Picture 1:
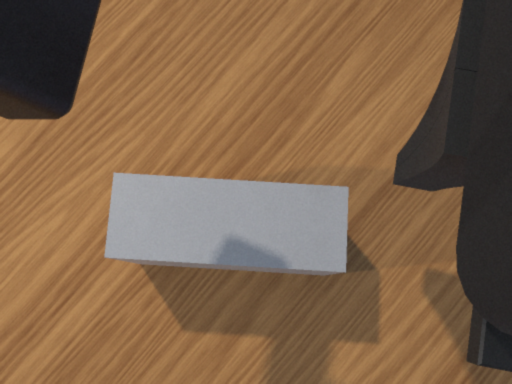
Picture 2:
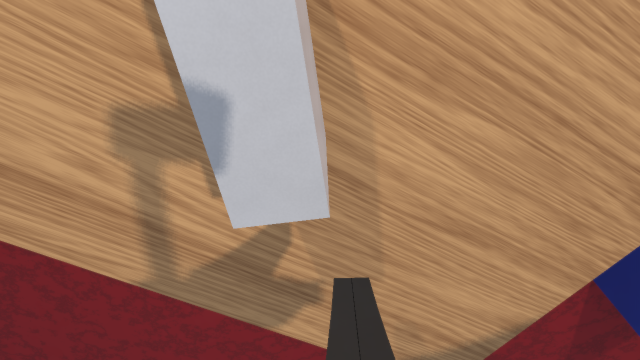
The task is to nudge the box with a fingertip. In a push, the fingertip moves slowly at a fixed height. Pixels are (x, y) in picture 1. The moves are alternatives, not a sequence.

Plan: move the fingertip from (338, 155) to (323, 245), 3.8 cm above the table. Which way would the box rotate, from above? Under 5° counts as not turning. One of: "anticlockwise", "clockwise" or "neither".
clockwise

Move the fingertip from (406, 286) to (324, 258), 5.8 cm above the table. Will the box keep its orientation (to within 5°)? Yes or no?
Yes

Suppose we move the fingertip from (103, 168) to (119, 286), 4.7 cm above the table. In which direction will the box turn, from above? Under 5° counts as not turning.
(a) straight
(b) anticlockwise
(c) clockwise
b

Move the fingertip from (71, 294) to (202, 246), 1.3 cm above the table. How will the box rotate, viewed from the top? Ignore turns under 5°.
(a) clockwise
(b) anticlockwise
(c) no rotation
a

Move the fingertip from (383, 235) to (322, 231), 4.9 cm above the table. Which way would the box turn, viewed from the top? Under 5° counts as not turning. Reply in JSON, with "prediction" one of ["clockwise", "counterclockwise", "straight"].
{"prediction": "straight"}

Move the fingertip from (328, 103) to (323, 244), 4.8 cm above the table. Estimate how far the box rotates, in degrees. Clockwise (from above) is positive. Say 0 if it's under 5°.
27

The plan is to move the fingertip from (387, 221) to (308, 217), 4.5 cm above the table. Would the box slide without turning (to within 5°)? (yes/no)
yes

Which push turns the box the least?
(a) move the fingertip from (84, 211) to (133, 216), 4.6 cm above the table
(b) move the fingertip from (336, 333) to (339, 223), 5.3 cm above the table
(a)
